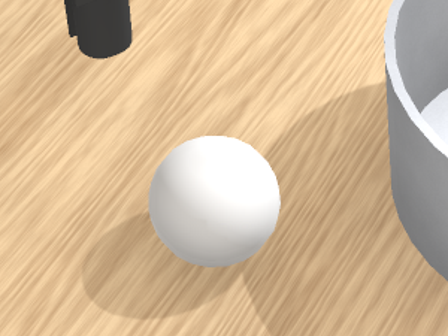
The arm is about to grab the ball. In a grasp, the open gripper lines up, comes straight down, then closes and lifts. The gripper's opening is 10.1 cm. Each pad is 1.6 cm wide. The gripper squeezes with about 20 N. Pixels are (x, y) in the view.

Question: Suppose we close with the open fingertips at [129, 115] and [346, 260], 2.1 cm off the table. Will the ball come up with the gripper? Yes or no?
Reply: Yes
